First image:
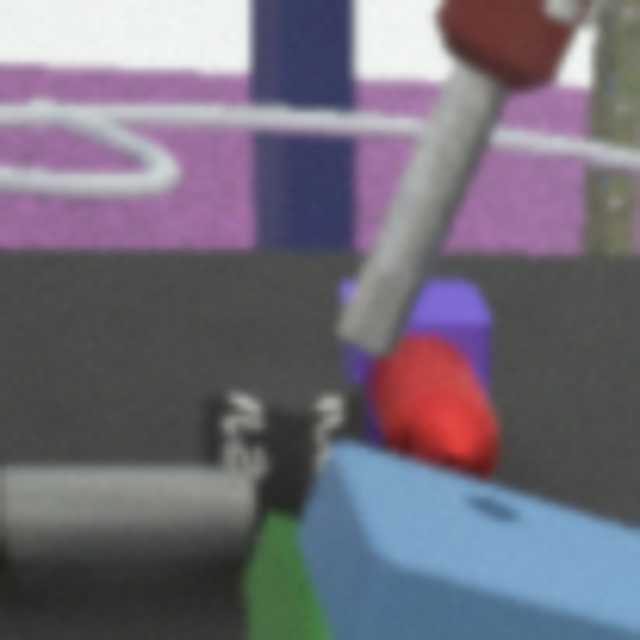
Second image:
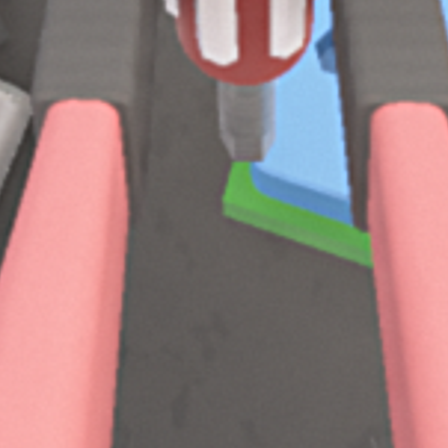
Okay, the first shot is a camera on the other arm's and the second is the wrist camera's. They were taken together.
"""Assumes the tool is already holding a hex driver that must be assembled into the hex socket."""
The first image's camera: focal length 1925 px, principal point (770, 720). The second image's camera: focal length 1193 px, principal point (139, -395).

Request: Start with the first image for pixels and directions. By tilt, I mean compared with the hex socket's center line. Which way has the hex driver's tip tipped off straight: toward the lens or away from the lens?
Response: Toward the lens, by 2°.
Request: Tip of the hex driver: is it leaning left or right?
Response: Left.
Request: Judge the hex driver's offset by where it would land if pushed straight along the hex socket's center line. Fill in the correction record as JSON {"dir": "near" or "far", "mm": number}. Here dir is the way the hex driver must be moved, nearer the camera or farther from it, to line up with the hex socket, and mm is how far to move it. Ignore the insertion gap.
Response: {"dir": "near", "mm": 2.4}
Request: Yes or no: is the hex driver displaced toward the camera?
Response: No
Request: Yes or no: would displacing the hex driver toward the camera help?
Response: Yes
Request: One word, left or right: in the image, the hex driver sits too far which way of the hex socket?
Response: left
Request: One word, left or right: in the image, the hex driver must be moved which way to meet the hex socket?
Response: right
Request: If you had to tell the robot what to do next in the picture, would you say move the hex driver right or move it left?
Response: I'd say move it right.
